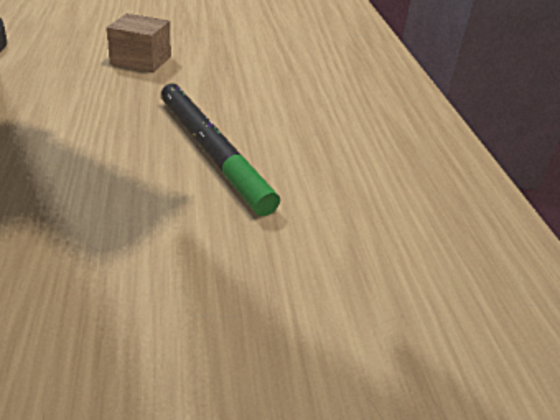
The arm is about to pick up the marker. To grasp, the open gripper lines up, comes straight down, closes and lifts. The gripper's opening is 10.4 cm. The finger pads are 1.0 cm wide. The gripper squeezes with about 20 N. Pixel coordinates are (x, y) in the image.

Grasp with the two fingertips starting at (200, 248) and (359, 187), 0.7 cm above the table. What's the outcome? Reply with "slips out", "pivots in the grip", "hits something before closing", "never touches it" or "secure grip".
never touches it
